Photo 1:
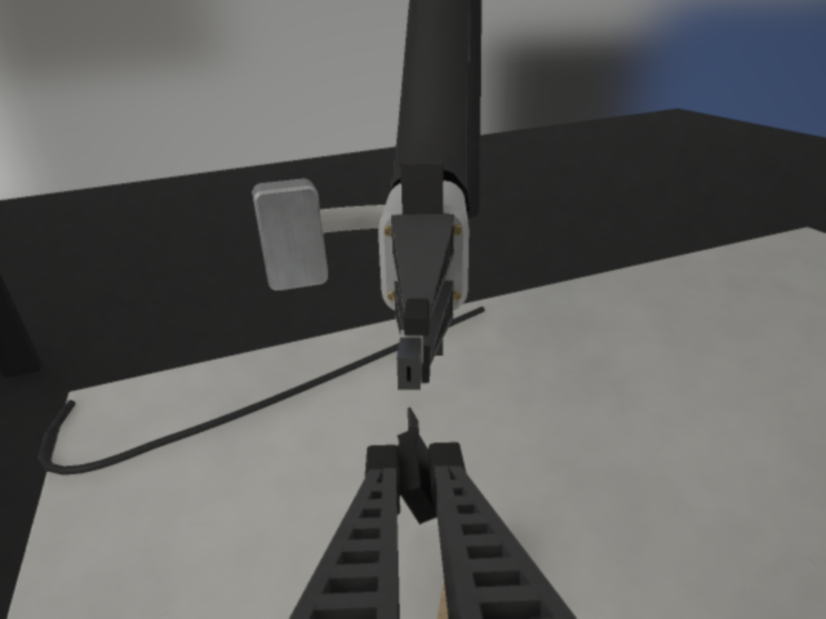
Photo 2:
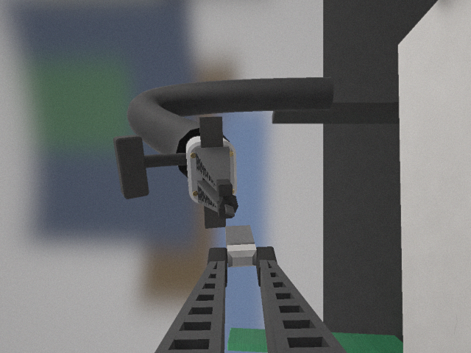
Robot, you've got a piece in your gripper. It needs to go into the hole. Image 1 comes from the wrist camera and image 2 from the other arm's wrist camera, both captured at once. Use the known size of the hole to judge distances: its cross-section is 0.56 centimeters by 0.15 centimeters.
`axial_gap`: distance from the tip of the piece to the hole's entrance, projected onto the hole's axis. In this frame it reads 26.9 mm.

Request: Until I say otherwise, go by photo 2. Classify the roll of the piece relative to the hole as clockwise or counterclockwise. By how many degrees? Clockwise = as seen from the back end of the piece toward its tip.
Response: Counterclockwise, 25.2°
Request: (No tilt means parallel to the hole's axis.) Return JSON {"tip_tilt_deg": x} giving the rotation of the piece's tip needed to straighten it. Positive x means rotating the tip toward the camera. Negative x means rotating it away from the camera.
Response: {"tip_tilt_deg": -5.1}
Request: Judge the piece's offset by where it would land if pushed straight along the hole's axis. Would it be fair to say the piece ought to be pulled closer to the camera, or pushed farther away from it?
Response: pulled
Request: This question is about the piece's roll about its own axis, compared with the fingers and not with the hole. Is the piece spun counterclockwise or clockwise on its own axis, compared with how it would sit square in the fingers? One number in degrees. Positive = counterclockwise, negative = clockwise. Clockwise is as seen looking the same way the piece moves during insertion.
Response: +25.2
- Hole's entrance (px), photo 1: (408, 374)
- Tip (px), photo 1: (412, 414)
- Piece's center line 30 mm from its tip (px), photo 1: (418, 487)
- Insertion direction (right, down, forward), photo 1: [0.06, -0.40, 0.92]
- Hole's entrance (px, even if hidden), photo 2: (237, 232)
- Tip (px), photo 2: (230, 214)
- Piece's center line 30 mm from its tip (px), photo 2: (228, 199)
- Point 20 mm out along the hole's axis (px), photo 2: (234, 215)
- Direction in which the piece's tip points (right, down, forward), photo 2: [0.05, 0.24, -0.97]
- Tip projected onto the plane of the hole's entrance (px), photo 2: (233, 238)
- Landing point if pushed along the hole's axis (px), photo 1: (416, 368)
